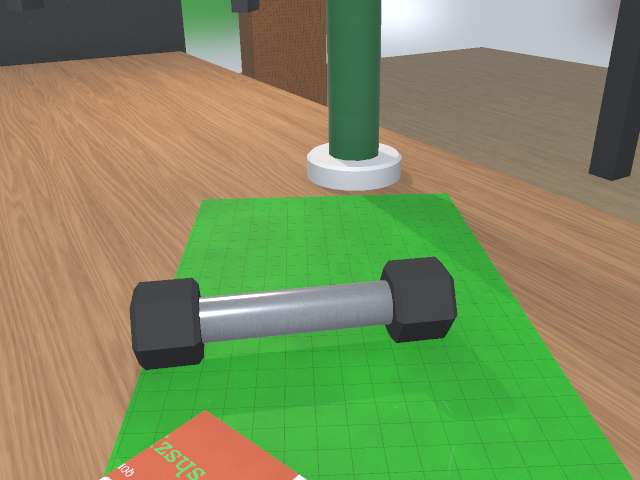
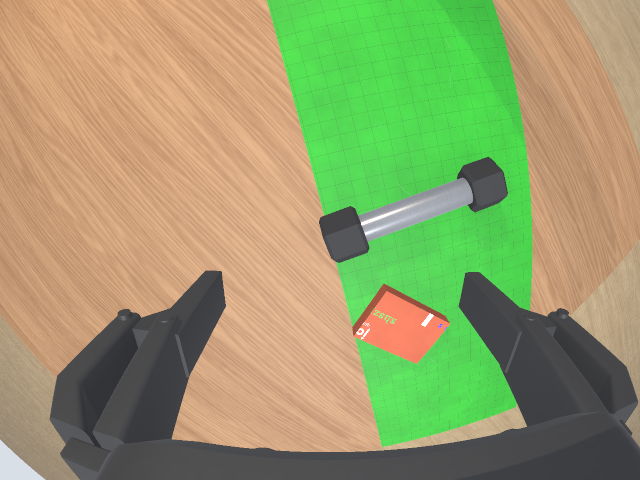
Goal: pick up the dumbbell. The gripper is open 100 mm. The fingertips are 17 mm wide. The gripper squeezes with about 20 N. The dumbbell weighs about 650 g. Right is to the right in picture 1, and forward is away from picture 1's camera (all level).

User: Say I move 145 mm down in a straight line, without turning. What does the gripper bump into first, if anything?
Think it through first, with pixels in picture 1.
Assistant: Path of the gripper's tip: [132, 10] to [169, 290]
Height above the table: 170 mm to 25 mm
After 139 mm, a finger hits the dumbbell at [251, 296].
Answer: The dumbbell
